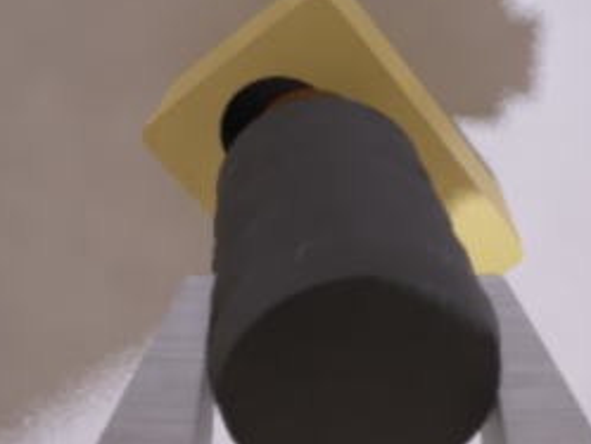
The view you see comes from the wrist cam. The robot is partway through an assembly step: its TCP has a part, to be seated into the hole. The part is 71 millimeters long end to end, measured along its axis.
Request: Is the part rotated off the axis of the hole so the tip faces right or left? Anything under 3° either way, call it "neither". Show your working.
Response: Tip at (310, 142)
50 mm back along its center line: (340, 289)
If it were straight, that would be at (294, 292)
The difference has a component of 45.5 px right
At about 7.65 px/mm, that's 45.5 / 7.65 = 5.9 mm
Its back end leans asin(5.9 / 50) = 7° that way, so its tip points left
So: left
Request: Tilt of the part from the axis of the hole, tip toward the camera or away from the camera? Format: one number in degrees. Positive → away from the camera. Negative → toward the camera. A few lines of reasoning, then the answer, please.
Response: Tip at (310, 142)
50 mm back along its center line: (340, 289)
If it were straight, that would be at (294, 292)
The difference has a component of 7.8 px toward the camera
At about 6.38 px/mm, that's 7.8 / 6.38 = 1.2 mm
Its back end leans asin(1.2 / 50) = 1° that way, so its tip points away from the camera
So: +1
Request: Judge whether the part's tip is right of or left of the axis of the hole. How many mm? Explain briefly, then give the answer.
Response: Tip at (310, 142), hole at (279, 134)
Gap along the axis ≈ 2.8 mm
Pushed straight in, it lands at (311, 136)
Its miss has a component of 31.6 px right
Scale that way ≈ 5.29 px/mm
Offset = 31.6 / 5.29 = 6.0 mm
So: 6.0 mm right
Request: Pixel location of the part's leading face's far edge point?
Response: (302, 191)
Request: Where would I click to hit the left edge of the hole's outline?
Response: (219, 124)
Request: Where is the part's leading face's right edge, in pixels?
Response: (364, 148)
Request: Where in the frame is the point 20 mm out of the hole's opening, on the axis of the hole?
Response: (270, 179)
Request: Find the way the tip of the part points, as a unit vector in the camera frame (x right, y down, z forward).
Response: [-0.12, -0.49, 0.86]
